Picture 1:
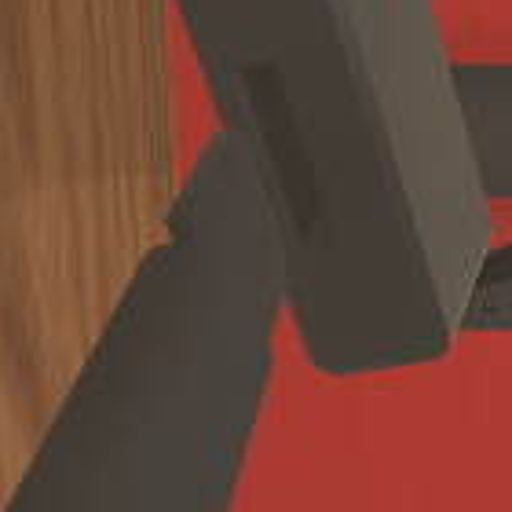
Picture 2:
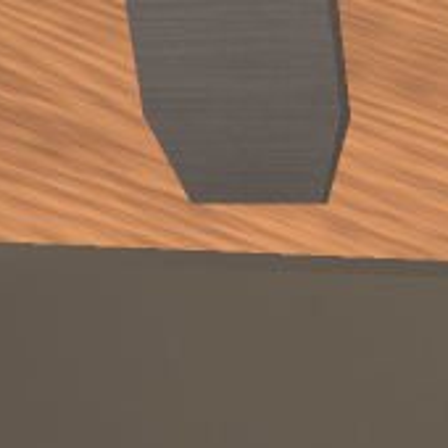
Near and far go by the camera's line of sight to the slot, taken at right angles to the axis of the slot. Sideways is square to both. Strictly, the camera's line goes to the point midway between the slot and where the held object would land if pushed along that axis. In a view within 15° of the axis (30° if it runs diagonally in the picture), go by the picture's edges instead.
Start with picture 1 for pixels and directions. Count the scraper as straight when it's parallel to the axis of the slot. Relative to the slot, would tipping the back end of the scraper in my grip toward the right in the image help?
No
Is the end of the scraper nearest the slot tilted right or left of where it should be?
left
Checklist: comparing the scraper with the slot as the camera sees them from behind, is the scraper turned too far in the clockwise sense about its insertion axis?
Yes
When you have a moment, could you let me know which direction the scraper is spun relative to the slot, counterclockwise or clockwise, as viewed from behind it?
Clockwise
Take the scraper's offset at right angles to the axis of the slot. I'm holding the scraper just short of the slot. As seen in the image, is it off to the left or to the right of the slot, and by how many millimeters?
To the left, 2.0 mm
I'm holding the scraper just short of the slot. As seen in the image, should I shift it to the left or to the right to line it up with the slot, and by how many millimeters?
To the right, 2.0 mm
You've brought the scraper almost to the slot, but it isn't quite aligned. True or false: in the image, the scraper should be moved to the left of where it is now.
False
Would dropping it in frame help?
No
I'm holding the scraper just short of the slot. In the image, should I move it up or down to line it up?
up
